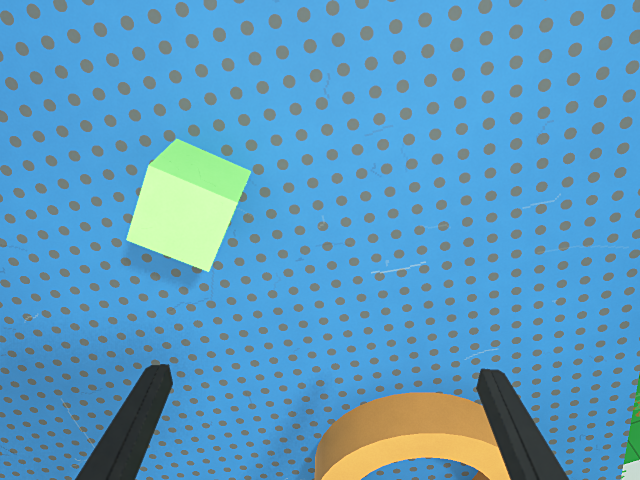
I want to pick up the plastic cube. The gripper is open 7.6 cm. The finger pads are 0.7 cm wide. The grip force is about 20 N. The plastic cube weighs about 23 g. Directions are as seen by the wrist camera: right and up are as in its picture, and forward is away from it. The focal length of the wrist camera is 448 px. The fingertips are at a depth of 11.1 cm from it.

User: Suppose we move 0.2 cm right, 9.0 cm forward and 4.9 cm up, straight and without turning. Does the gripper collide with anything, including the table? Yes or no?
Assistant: Yes

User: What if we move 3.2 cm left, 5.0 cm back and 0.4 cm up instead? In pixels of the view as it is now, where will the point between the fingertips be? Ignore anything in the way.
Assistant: (93, 458)

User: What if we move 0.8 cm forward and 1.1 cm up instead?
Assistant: (323, 324)
